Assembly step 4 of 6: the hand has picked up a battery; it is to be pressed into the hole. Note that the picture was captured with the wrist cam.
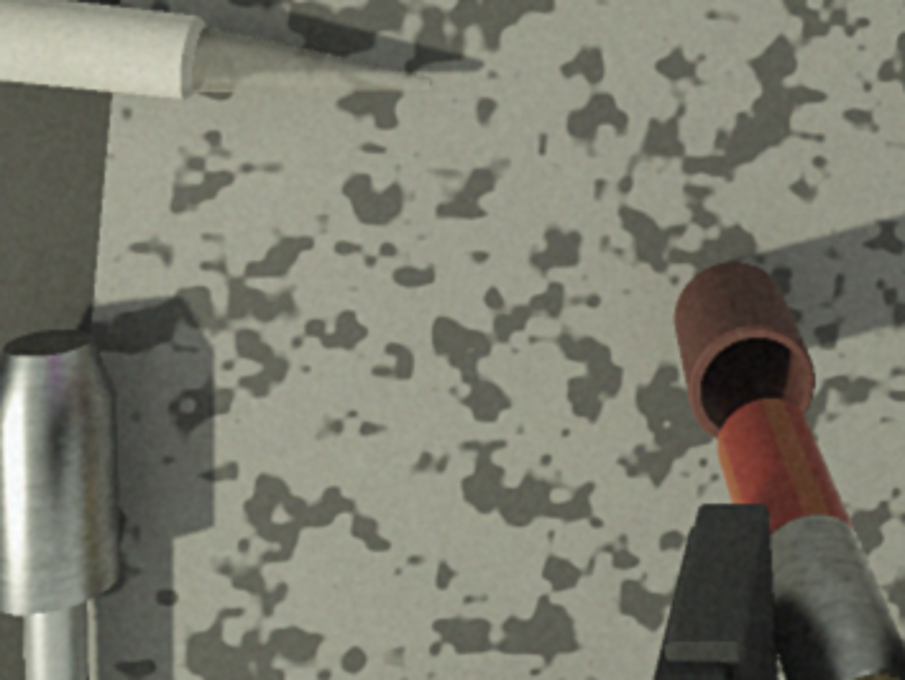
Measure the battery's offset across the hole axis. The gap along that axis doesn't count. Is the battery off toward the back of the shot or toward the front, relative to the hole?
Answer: Toward the back

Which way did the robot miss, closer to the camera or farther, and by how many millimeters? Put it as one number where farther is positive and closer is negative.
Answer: +1 mm

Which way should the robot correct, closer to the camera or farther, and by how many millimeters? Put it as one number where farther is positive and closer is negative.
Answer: -1 mm

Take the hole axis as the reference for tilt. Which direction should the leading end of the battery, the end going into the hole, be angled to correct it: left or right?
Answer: right

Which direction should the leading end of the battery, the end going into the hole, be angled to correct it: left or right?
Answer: right

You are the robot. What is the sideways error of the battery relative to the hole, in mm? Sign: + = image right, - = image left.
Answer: -1 mm

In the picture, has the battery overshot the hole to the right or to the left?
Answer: It has overshot to the left.

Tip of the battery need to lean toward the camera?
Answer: No

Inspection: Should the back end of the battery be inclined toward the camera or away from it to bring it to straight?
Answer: The back end should be inclined 7° toward the camera.

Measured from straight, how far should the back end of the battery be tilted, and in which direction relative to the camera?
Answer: 7°, toward the camera
